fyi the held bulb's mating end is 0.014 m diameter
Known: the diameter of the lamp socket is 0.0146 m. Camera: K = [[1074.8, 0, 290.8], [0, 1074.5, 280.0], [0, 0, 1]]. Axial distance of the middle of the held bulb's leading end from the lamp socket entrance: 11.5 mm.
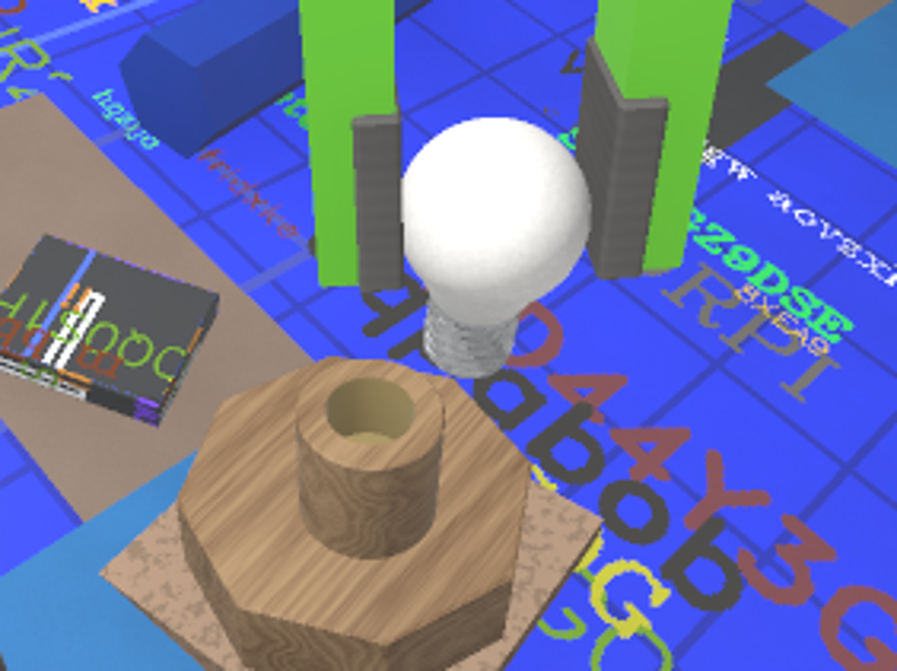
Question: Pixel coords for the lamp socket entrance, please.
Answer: (370, 409)
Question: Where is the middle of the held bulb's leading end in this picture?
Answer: (466, 344)
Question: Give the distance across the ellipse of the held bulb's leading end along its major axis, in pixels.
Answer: 87 px
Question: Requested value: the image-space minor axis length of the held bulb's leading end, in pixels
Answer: 68 px
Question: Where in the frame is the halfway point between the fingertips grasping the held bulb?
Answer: (489, 244)
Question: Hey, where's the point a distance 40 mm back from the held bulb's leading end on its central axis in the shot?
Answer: (502, 160)
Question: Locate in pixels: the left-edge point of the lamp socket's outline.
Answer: (325, 406)
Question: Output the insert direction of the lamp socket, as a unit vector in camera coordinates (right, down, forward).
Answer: [0.03, 0.75, 0.66]
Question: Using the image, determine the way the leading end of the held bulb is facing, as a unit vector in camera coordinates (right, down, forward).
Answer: [0.01, 0.63, 0.77]
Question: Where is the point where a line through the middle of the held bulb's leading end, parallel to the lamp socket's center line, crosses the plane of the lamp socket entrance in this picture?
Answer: (460, 394)
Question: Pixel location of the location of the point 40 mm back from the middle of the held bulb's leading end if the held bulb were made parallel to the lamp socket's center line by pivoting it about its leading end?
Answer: (490, 127)
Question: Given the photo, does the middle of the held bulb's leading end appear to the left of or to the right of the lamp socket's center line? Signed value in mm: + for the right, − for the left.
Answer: 14.4
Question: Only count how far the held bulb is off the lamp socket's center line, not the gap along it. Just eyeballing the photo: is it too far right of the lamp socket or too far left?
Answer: It's too far right.
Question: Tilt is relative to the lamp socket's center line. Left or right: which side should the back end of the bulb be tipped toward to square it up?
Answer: Left
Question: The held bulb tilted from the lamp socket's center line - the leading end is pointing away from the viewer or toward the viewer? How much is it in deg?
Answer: Away, 9°
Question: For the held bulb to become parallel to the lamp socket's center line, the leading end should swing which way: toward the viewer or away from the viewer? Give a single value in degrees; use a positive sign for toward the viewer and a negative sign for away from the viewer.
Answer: 9
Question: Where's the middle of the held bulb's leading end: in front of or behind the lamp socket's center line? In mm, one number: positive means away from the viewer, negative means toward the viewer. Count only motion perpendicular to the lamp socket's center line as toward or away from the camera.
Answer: 5.0
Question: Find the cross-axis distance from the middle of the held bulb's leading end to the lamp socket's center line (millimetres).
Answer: 15.3 mm
